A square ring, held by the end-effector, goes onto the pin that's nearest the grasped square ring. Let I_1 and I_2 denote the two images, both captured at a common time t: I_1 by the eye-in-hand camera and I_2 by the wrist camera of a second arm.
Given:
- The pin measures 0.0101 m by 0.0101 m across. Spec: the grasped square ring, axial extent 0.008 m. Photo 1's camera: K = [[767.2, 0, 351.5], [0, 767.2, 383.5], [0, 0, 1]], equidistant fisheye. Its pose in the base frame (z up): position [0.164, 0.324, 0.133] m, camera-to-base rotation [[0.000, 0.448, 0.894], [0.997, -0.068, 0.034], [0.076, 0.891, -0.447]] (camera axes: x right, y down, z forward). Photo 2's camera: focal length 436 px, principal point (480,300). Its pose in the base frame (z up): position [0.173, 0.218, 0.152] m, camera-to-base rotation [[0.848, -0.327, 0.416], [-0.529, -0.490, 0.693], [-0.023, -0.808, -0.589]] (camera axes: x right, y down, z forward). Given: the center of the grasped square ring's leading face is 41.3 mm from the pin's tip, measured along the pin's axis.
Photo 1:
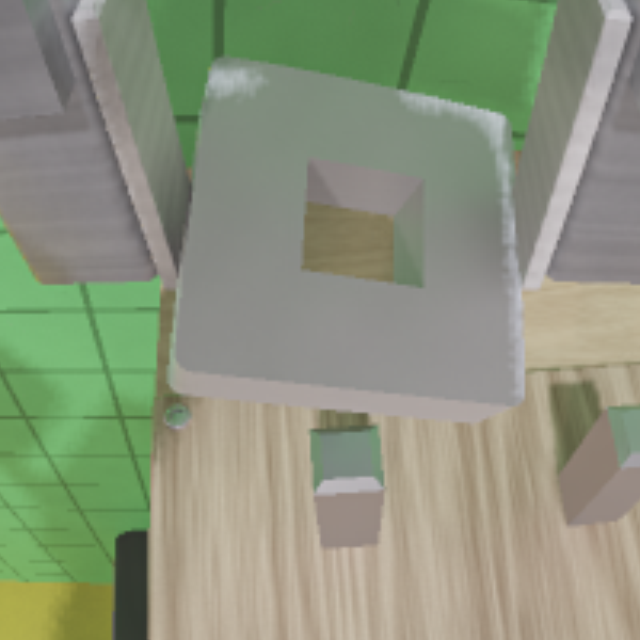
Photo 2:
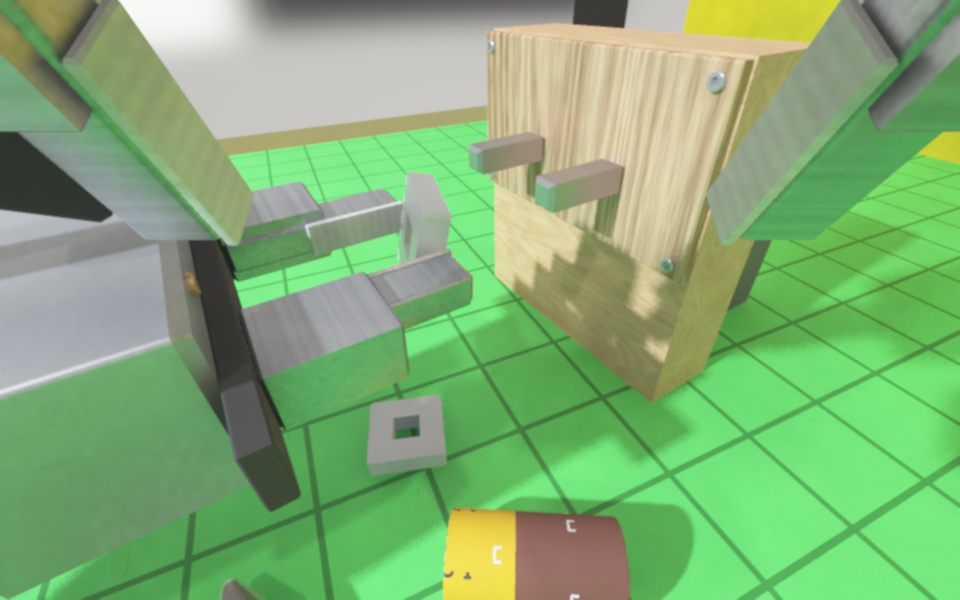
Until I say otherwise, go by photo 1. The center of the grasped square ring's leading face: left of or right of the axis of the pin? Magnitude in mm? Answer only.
0.3 mm left
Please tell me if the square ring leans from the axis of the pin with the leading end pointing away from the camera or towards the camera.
Away
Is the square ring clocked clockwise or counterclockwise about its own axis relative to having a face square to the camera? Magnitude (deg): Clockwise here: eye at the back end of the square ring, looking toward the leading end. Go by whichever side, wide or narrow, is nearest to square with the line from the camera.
30 deg counterclockwise
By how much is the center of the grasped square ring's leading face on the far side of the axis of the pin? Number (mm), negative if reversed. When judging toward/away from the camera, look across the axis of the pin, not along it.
3.8
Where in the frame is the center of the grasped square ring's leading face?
(339,257)
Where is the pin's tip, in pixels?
(346,455)
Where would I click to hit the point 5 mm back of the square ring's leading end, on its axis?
(355,235)
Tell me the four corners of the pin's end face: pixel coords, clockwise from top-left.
(320,434), (368,430), (373,476), (323,479)
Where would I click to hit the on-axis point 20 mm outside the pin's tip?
(345,392)
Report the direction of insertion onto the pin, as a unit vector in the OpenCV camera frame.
[0.00, 0.45, 0.89]
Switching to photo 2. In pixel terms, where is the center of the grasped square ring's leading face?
(433,238)
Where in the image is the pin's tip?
(541,195)
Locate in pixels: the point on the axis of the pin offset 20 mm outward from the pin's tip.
(492,209)
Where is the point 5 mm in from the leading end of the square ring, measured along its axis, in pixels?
(417,237)
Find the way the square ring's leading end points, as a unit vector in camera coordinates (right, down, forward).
[0.94, 0.01, 0.33]
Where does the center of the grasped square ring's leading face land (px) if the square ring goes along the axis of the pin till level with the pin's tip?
(540,206)
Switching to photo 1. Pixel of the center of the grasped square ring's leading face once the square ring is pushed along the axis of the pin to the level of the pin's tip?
(343,430)
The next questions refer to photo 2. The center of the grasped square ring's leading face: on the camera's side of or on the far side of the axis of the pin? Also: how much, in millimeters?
1.8 mm to the far side
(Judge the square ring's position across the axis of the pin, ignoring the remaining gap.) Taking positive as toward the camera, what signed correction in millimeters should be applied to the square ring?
+1.8 mm
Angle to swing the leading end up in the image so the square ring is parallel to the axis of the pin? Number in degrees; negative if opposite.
19
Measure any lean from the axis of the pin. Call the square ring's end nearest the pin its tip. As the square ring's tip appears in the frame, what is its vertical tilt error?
Tip tilted down
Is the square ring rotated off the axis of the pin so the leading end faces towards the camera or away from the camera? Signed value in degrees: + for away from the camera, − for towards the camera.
-8
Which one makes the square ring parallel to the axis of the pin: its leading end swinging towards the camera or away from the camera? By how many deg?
8 deg away
